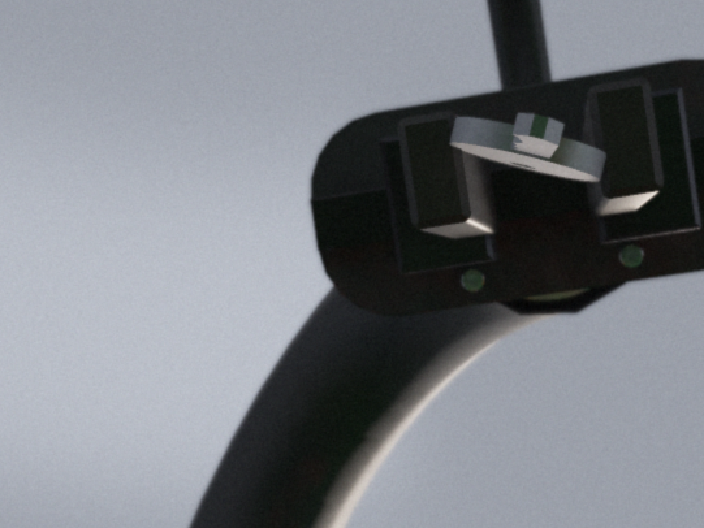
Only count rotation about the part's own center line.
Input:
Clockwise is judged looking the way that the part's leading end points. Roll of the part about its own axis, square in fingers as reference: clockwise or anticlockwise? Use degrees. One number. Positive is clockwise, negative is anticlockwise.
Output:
-23
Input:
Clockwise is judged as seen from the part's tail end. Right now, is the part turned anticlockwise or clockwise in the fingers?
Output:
anticlockwise
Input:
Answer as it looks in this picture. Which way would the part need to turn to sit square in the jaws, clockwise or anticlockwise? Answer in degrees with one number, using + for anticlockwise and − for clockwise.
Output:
+23
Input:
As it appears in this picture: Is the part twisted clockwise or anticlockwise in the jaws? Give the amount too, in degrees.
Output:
23° clockwise
